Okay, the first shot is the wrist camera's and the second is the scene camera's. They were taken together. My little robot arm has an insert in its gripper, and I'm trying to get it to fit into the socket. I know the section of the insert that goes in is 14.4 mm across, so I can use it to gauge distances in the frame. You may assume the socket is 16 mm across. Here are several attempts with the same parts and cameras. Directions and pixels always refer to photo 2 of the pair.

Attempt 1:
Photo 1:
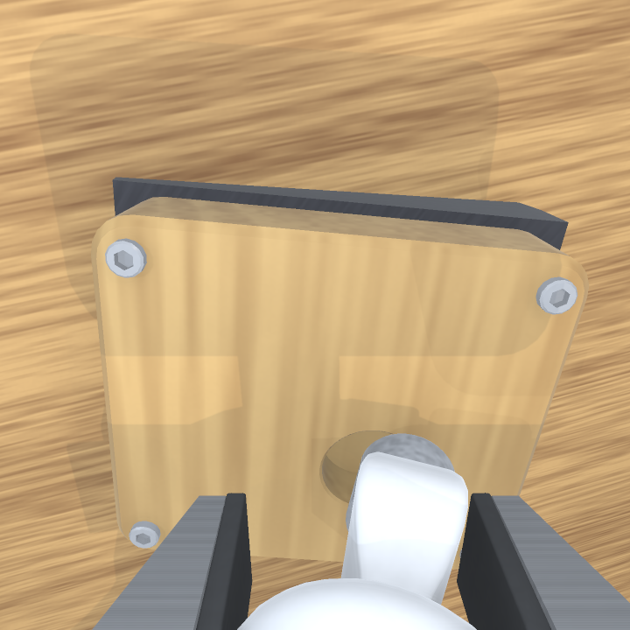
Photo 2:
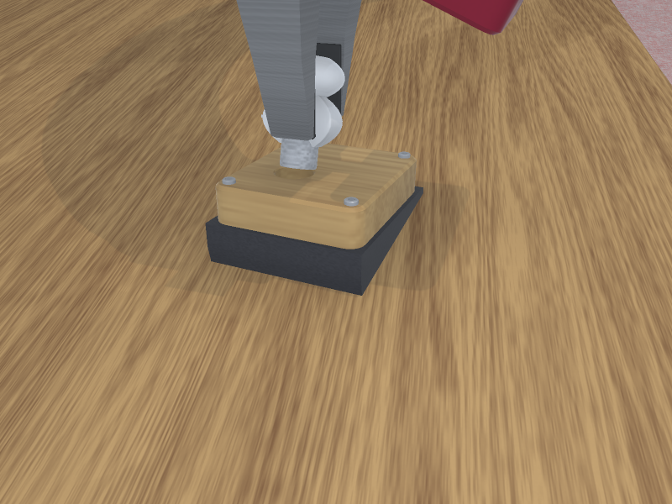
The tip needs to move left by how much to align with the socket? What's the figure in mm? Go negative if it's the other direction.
+1.5

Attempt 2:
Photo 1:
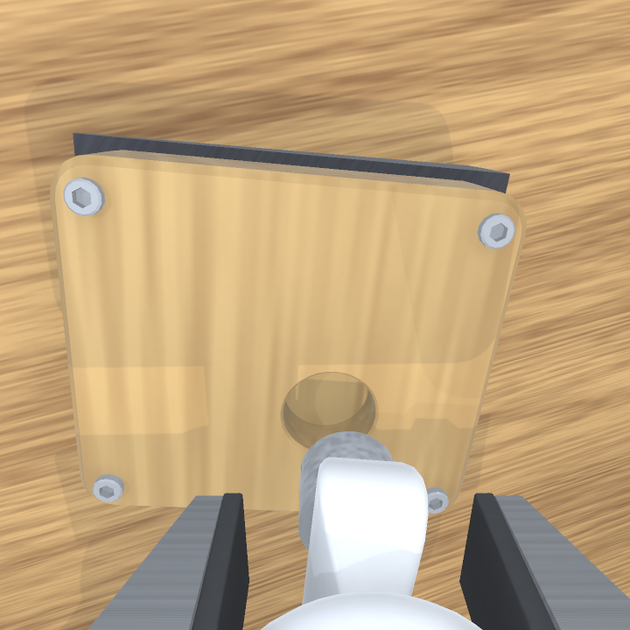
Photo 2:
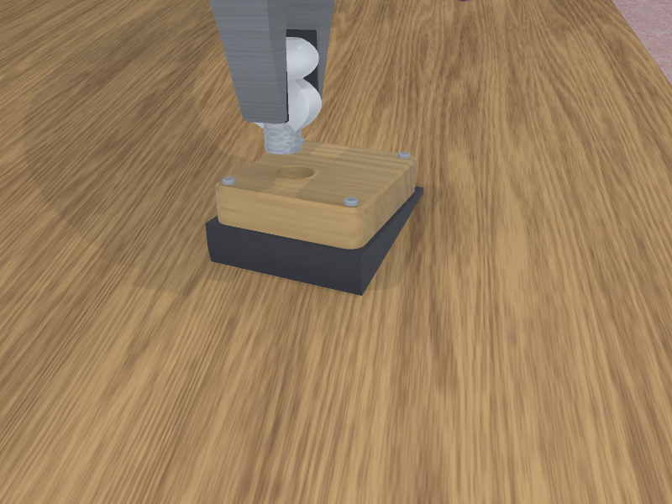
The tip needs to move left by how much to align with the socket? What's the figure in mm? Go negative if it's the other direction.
-4.0

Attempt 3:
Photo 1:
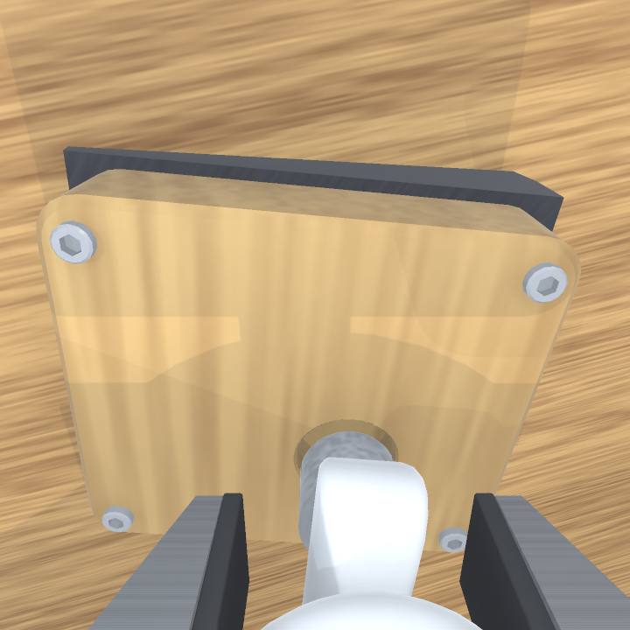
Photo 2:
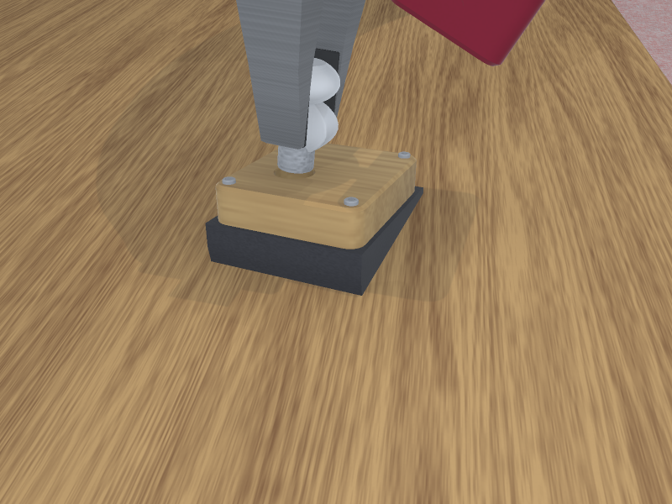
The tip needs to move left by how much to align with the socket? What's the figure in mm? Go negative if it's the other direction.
+0.5
